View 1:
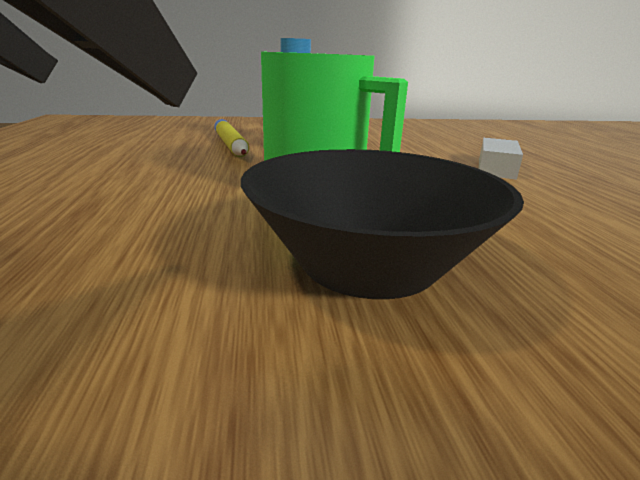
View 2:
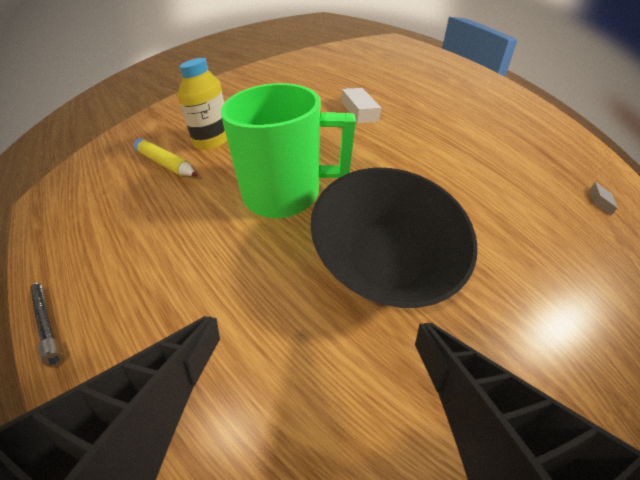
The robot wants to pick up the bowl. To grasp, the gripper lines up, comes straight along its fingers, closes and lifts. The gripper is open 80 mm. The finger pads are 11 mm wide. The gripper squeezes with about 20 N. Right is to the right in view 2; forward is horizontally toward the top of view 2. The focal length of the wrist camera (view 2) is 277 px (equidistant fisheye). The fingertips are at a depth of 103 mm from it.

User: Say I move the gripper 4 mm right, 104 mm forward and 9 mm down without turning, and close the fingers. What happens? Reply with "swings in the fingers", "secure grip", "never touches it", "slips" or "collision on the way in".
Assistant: never touches it

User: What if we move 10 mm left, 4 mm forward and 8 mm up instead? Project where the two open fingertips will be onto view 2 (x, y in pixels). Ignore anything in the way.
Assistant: (190, 311) and (397, 320)

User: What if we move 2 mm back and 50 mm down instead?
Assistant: (246, 356) and (387, 360)

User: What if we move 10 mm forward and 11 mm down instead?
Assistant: (229, 314) and (405, 319)

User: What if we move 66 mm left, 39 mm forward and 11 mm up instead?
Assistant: (114, 233) and (257, 237)

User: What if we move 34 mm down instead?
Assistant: (239, 347) and (395, 352)

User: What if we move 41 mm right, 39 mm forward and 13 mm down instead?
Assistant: (319, 264) and (466, 266)
